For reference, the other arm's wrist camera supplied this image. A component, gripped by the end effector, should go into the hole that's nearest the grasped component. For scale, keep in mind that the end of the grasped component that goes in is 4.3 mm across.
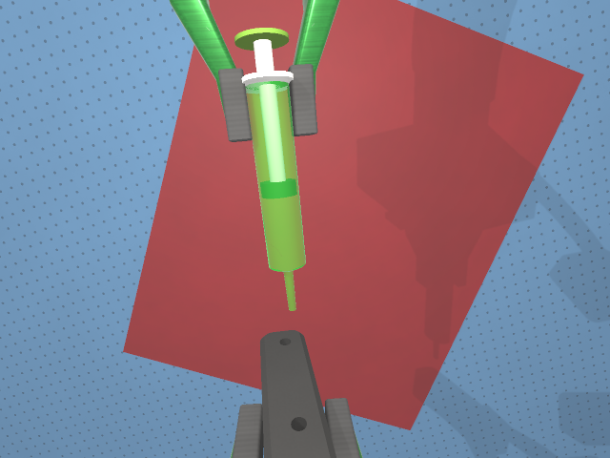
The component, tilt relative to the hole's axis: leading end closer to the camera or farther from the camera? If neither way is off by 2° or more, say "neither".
neither
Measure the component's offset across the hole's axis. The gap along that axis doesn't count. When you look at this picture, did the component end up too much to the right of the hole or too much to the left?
right
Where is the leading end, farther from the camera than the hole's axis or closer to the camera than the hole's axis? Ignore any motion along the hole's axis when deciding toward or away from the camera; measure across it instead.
farther
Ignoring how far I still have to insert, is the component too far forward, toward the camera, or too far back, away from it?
It's too far back.
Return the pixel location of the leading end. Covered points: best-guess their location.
(292,309)
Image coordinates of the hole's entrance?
(285,341)
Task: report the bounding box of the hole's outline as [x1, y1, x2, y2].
[279, 338, 291, 345]
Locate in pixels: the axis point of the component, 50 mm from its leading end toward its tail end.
(280,205)
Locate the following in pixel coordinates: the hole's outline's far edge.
(285,338)
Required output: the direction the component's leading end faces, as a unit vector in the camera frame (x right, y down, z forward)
[0.09, 0.96, 0.27]
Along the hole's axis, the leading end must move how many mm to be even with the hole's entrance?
13.9 mm
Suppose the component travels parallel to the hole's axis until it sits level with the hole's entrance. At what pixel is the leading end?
(293,334)
